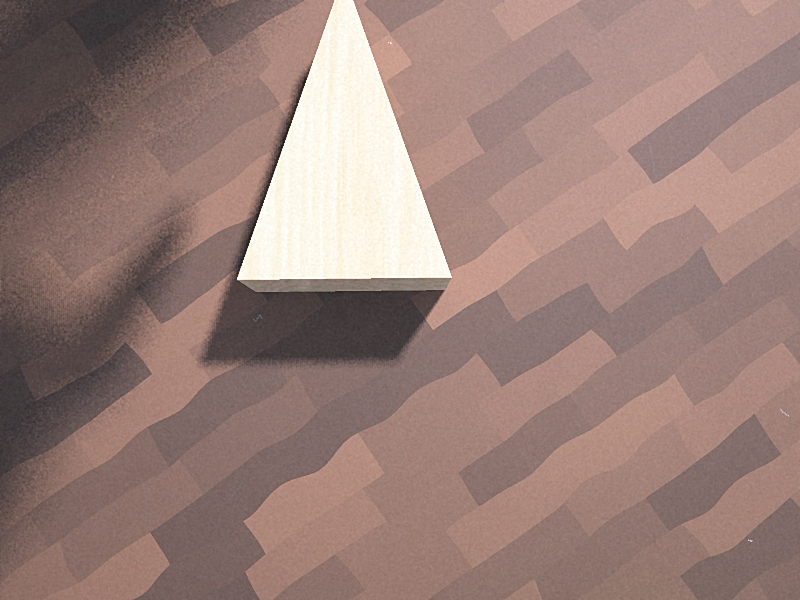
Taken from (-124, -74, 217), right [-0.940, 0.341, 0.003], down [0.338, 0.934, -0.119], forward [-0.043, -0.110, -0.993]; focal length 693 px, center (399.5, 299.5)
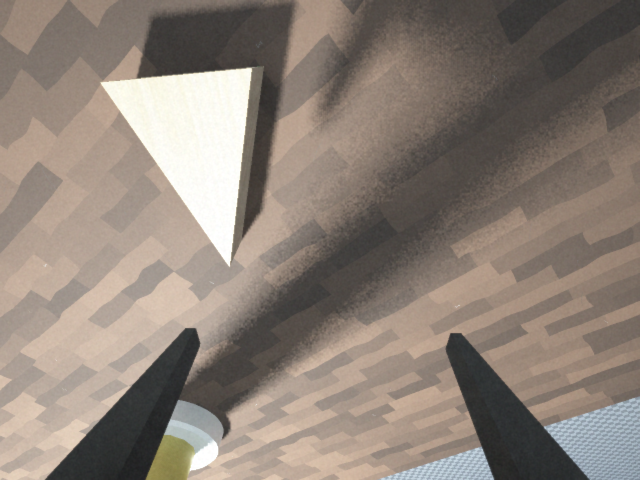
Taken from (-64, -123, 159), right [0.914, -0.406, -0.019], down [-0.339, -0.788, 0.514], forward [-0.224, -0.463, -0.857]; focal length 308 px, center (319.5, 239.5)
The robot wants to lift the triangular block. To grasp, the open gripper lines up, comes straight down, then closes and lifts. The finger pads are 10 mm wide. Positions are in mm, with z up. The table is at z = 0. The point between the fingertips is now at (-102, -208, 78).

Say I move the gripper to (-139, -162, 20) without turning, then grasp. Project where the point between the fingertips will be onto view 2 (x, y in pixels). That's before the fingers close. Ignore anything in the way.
(219, 208)

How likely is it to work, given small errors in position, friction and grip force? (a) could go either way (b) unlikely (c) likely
c

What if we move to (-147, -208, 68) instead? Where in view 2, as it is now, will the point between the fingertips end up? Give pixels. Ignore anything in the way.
(228, 348)

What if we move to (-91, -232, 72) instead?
(369, 356)

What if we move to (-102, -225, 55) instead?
(337, 322)

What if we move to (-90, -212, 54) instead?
(351, 296)
